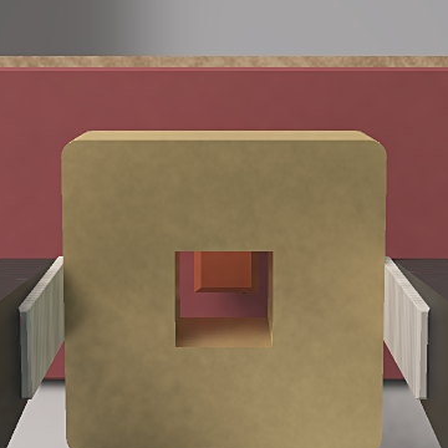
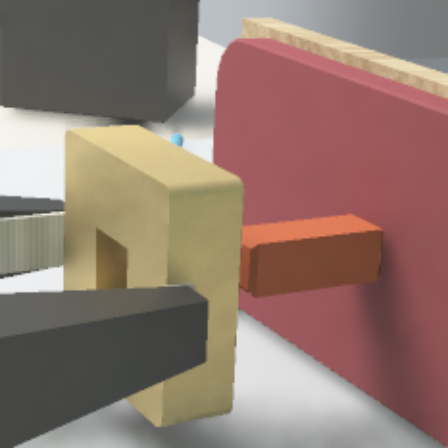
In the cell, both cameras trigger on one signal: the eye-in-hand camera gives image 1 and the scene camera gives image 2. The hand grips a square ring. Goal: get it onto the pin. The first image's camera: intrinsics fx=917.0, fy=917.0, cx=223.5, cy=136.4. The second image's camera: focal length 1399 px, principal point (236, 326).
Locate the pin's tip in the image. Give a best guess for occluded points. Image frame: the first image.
(226, 262)
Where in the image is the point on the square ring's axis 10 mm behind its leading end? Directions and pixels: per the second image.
(131, 270)
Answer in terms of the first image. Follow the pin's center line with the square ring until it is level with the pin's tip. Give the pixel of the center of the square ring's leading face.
(224, 256)
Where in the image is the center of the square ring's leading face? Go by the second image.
(181, 264)
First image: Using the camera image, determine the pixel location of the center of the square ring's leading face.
(224, 274)
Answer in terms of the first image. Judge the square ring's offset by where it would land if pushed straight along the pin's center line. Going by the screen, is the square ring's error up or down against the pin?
The error is up on the screen.
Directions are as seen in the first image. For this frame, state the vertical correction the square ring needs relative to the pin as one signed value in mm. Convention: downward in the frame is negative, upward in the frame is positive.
-1 mm
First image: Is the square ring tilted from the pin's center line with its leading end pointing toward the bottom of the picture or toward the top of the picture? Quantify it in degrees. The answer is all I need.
0.3° up
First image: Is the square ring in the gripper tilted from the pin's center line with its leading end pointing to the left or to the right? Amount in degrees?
0.1° left
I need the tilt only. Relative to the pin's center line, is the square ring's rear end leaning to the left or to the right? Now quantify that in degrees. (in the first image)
0.1° right
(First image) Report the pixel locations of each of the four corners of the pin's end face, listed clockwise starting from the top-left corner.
(200, 237), (251, 237), (251, 287), (200, 287)
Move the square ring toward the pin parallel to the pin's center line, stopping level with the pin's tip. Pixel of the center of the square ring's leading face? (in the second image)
(237, 257)
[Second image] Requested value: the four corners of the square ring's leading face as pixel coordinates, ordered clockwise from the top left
(133, 122), (246, 179), (233, 417), (128, 333)
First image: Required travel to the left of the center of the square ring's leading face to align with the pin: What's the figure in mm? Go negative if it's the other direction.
0
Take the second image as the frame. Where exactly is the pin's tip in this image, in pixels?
(238, 263)
